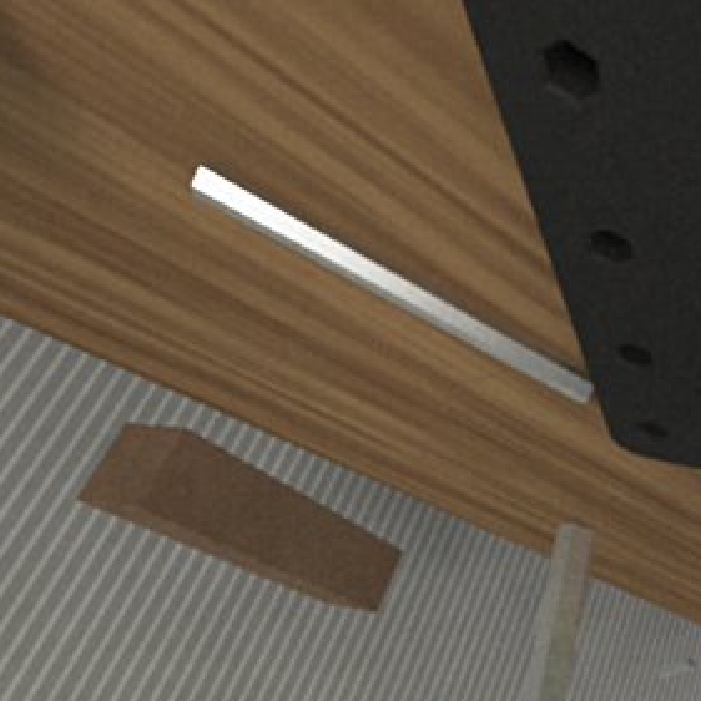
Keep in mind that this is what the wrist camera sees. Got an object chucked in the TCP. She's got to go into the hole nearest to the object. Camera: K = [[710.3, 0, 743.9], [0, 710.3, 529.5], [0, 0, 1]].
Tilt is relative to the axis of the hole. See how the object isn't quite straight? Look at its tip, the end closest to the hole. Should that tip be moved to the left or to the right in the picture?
Right

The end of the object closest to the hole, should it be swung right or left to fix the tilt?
It should be swung right.
